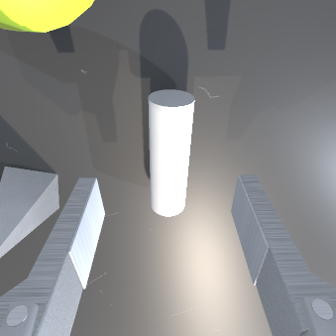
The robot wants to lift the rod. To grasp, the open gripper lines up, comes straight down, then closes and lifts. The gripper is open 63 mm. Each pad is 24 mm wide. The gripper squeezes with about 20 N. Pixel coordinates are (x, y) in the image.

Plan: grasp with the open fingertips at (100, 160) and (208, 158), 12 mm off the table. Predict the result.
It's held firmly, and lifts cleanly.
